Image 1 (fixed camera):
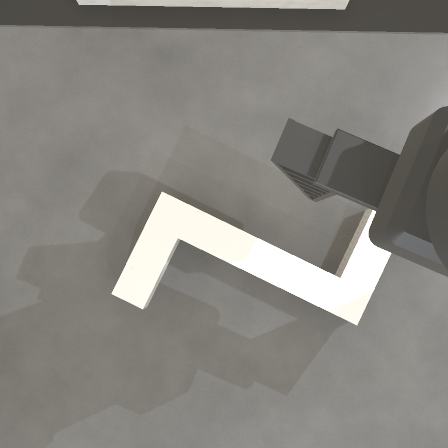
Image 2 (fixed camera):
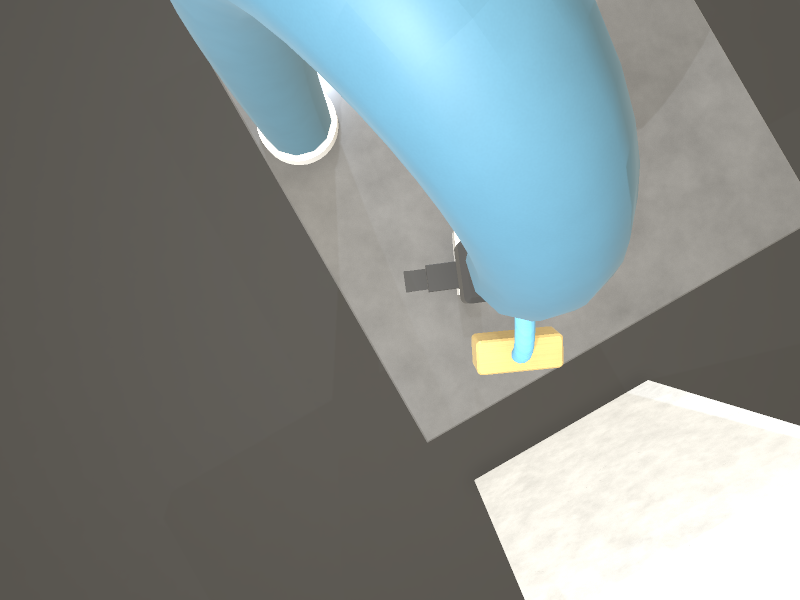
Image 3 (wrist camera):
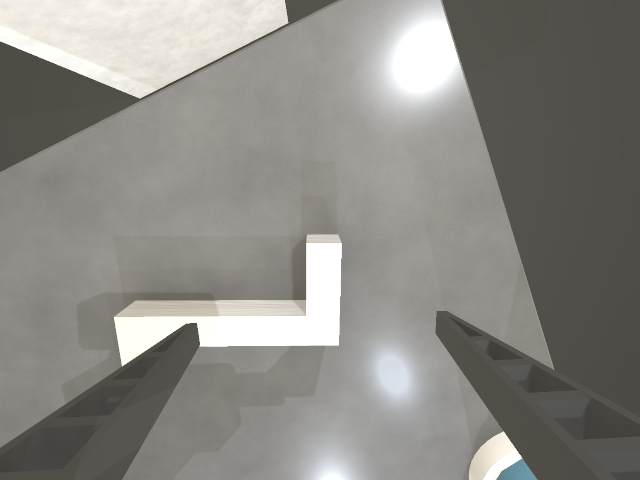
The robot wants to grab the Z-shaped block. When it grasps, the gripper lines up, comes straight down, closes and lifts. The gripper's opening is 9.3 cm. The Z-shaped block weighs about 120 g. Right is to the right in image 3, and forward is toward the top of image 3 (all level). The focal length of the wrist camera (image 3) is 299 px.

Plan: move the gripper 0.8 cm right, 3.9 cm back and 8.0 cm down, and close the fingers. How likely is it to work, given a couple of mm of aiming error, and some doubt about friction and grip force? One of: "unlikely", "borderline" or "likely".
unlikely

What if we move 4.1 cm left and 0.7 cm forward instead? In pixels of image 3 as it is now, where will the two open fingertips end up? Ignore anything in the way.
[86, 319] and [331, 307]

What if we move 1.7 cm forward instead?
[194, 292] and [440, 281]

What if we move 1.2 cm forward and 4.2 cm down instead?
[226, 268] and [405, 260]

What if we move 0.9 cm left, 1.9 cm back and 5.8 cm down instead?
[221, 309] and [377, 302]

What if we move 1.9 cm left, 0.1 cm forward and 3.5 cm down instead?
[185, 294] and [370, 286]

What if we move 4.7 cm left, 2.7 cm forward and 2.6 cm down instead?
[108, 250] and [316, 241]

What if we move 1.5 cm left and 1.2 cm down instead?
[173, 319] and [390, 309]

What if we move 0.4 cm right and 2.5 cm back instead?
[215, 389] and [440, 378]
